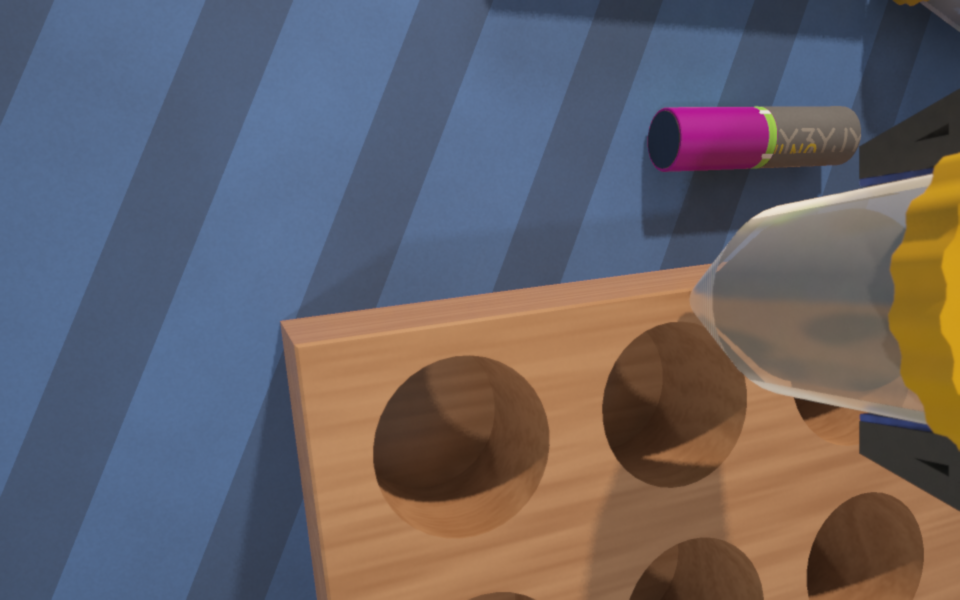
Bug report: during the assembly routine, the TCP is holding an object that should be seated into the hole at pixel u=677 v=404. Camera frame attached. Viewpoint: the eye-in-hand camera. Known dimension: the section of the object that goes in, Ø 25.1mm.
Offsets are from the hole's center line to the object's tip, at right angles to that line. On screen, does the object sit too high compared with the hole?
Yes

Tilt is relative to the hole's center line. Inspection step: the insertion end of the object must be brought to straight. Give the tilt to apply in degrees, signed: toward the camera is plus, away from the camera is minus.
6°

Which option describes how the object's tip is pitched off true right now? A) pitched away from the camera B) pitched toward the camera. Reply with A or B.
A

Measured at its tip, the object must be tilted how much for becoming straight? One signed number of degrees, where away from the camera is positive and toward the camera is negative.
-6°
